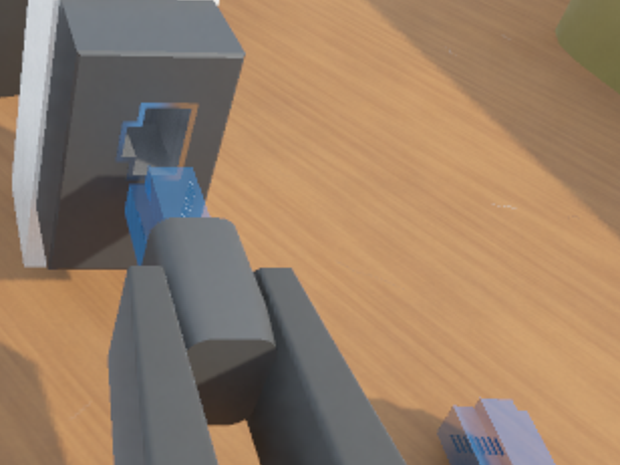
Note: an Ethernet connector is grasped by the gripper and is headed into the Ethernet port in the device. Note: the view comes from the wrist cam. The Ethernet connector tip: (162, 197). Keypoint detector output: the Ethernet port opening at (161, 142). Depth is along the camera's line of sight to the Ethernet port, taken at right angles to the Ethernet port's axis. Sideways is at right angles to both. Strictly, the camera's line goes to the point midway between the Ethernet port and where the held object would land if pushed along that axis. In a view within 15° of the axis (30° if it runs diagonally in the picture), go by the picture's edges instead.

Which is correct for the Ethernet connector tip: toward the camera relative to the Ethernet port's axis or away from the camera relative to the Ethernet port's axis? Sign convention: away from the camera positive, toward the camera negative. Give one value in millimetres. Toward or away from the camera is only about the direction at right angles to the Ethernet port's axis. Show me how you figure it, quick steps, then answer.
Tip at (162, 197), Ethernet port at (161, 142)
Gap along the axis ≈ 4.7 mm
Pushed straight in, it lands at (156, 179)
Its miss has a component of 32.3 px away from the camera
Scale that way ≈ 5.24 px/mm
Offset = 32.3 / 5.24 = 6.2 mm
Answer: 6.2
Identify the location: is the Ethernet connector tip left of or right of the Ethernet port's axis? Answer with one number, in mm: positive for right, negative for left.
-2.7
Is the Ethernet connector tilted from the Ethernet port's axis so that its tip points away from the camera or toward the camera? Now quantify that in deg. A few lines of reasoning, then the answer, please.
Tip at (162, 197)
30 mm back along its center line: (207, 342)
If it were straight, that would be at (213, 337)
The difference has a component of 3.4 px away from the camera
At about 5.28 px/mm, that's 3.4 / 5.28 = 0.6 mm
Its rear end leans asin(0.6 / 30) = 1° that way, so its tip points toward the camera
Answer: toward, 1°
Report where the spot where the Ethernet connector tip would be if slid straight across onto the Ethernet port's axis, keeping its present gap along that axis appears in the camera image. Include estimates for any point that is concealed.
(168, 159)
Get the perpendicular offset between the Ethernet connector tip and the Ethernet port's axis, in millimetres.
6.7 mm
